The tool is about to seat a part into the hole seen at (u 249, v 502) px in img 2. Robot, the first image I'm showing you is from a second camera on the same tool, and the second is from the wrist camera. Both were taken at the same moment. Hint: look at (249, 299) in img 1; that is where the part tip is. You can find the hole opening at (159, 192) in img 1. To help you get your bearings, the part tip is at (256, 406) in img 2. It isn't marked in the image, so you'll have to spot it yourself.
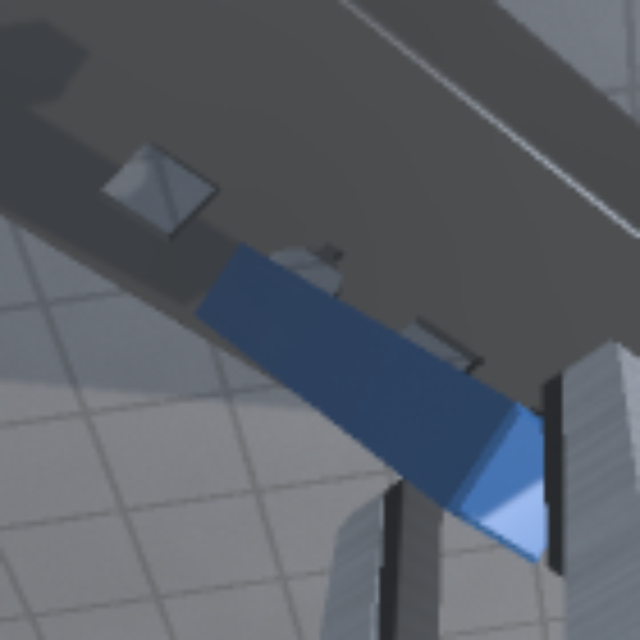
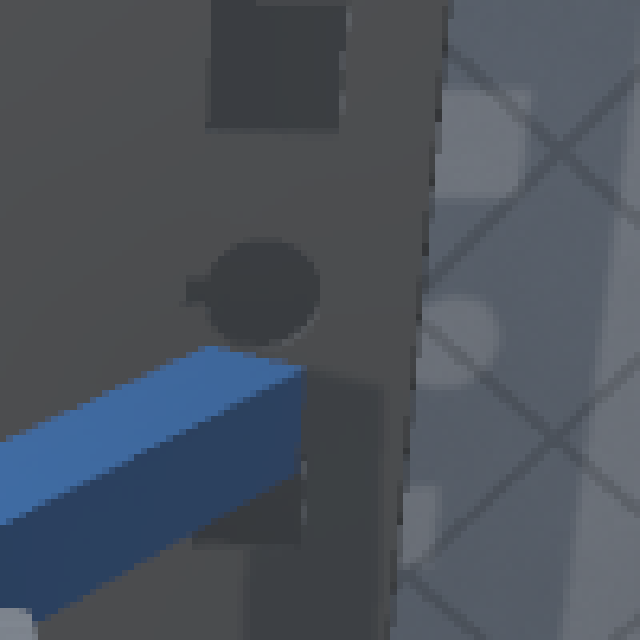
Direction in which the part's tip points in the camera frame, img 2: [0.63, -0.32, 0.70]
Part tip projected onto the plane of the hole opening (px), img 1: (251, 251)
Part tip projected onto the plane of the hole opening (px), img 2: (254, 371)
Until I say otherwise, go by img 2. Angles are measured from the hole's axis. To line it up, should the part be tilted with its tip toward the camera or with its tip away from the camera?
Tilt it 3.4° with its tip toward the camera.
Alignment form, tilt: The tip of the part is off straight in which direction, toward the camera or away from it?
The tip is off straight by 3.4° away from the camera.
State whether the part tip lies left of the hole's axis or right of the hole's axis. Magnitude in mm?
0.9 mm right
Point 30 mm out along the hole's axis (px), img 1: (137, 370)
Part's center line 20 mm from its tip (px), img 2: (123, 476)
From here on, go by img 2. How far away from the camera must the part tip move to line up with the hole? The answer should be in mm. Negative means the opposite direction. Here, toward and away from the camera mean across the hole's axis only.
12.5
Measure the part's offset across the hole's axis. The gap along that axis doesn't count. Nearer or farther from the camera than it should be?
nearer
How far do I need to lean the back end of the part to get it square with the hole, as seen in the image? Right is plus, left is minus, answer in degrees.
31.4°
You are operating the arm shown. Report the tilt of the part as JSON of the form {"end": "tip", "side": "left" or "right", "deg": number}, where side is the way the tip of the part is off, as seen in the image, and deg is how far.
{"end": "tip", "side": "right", "deg": 31.4}
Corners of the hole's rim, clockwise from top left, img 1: (149, 139), (222, 188), (168, 243), (95, 196)
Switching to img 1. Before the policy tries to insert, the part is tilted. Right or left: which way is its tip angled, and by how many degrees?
Left, 17.2 degrees
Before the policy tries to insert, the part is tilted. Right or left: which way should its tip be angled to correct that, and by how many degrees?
Right, 17.2 degrees
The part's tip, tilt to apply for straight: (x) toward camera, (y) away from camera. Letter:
x
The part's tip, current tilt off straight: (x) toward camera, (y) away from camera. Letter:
y
